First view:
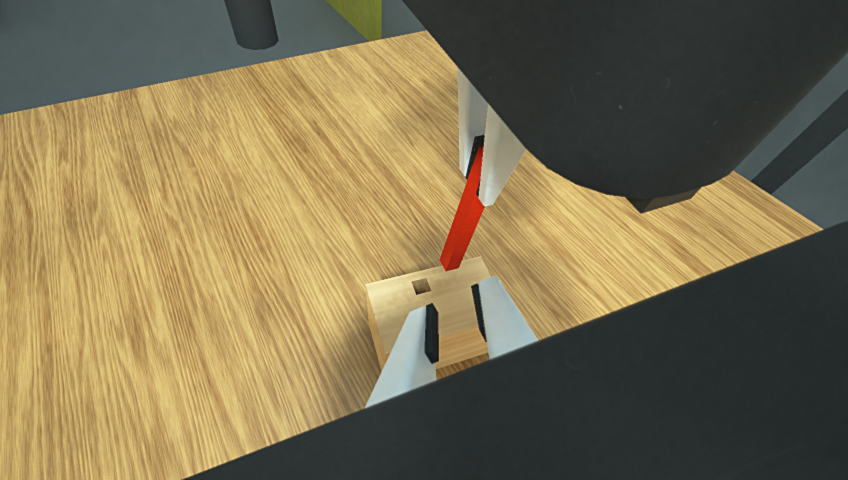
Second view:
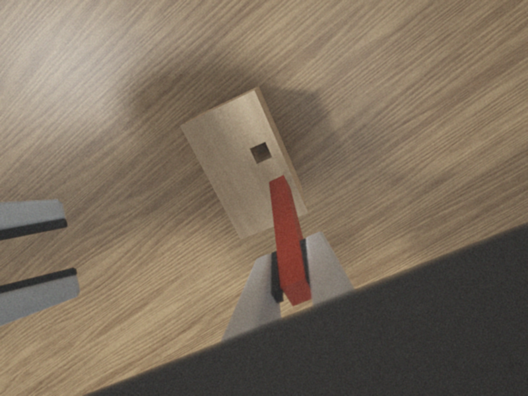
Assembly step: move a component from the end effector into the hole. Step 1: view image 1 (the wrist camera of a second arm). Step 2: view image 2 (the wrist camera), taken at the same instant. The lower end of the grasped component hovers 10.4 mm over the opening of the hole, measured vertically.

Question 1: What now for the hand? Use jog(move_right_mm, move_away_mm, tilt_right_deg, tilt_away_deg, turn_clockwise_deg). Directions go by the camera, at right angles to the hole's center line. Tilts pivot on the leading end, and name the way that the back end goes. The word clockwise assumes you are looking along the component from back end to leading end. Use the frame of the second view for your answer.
jog(-9.9, -13.3, -3, -5, 3)
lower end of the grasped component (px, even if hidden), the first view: (448, 264)
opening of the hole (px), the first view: (421, 286)
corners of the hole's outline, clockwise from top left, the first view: (411, 281), (426, 277), (431, 290), (416, 294)
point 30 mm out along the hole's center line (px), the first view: (426, 254)
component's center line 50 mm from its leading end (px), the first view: (474, 198)
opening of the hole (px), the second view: (261, 152)
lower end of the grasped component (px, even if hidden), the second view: (279, 184)
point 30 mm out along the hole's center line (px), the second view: (258, 169)
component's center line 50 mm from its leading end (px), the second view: (290, 241)
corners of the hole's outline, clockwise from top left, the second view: (249, 148), (265, 141), (272, 157), (256, 164)
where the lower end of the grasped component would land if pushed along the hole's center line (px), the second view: (279, 178)
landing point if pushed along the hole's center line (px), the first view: (446, 274)
